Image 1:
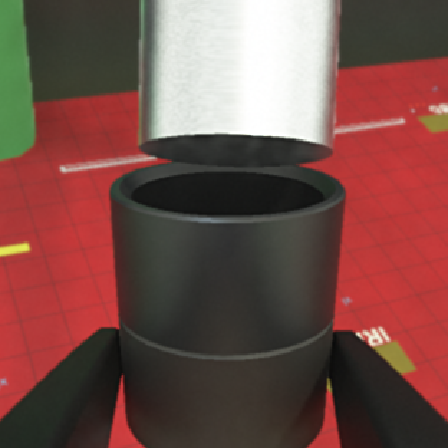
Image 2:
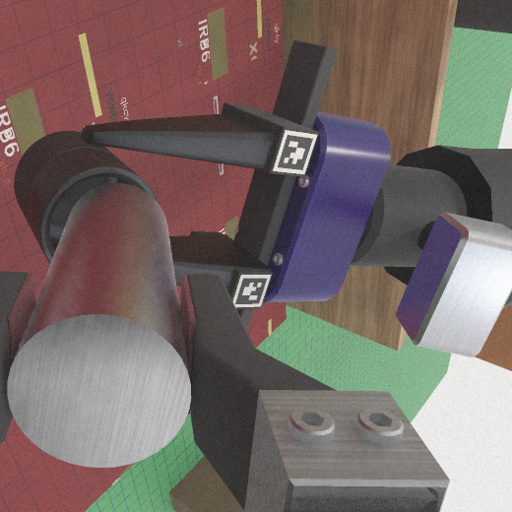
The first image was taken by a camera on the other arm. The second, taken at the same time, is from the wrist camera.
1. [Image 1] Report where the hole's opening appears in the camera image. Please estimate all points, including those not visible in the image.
(227, 184)

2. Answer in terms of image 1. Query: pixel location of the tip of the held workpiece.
(235, 152)

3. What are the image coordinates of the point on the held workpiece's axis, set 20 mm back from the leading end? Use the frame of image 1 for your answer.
(239, 22)

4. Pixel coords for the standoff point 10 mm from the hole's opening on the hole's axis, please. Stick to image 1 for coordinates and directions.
(227, 122)

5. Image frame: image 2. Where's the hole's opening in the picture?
(102, 228)

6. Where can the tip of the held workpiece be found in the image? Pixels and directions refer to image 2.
(117, 232)

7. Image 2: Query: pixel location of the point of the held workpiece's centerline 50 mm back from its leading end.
(109, 305)

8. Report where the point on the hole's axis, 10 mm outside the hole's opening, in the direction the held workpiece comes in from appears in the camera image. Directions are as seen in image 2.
(112, 241)

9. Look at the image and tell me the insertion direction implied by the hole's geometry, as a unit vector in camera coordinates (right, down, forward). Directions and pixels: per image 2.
[-0.36, -0.46, 0.81]

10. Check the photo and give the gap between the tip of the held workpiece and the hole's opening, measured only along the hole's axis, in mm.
6 mm

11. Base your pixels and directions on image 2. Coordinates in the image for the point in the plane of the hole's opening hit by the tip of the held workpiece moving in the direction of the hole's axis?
(111, 225)

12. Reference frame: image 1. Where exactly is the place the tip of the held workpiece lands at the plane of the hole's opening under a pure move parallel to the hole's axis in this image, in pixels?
(235, 188)

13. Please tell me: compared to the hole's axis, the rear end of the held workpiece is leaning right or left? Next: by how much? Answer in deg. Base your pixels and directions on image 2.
Left, 20.6°

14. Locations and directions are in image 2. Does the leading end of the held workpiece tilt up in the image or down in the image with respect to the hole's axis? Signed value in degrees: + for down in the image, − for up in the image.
5.6

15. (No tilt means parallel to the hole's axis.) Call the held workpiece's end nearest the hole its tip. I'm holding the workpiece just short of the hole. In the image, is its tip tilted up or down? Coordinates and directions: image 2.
Down

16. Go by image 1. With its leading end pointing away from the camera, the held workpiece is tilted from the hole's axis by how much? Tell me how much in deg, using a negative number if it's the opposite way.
-21.4
